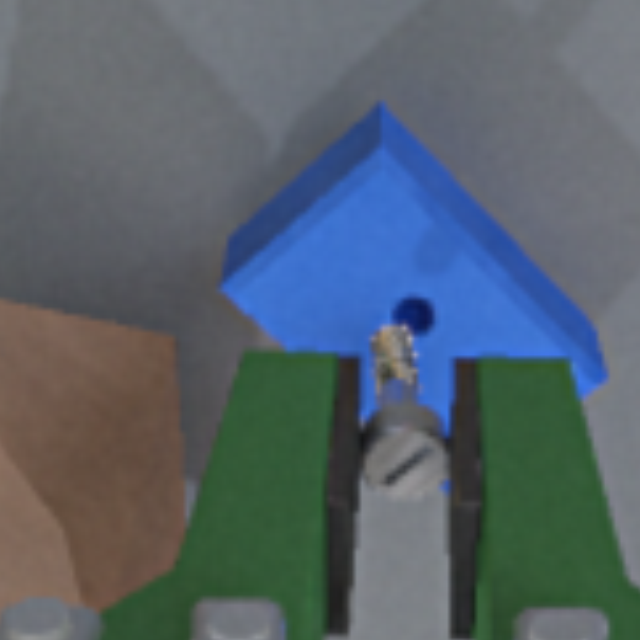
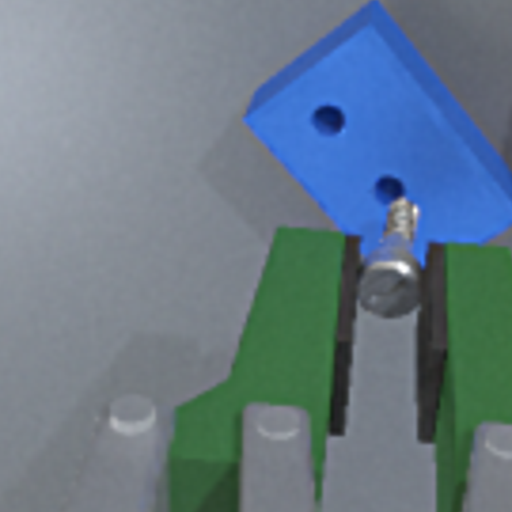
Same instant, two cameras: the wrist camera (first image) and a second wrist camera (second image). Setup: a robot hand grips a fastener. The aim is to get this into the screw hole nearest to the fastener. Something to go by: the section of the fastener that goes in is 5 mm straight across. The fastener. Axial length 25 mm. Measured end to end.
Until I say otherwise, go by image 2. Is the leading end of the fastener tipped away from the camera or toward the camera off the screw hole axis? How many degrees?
away, 1°
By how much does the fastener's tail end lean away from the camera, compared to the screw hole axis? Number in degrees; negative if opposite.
-1
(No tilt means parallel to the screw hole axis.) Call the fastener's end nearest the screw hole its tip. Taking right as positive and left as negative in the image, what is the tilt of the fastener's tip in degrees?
3°
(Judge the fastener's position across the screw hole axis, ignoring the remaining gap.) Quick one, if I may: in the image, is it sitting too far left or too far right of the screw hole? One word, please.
right
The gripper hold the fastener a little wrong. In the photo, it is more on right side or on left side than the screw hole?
Right side
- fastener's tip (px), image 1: (391, 342)
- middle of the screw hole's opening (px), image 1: (413, 317)
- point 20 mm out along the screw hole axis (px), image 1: (418, 407)
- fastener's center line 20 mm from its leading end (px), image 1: (403, 439)
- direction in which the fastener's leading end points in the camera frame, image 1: [-0.08, -0.56, 0.82]
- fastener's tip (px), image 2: (403, 212)
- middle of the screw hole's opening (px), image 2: (388, 191)
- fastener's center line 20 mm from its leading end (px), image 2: (391, 275)
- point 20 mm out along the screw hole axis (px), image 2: (381, 252)
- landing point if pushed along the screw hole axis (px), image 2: (405, 194)
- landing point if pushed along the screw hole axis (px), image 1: (390, 315)
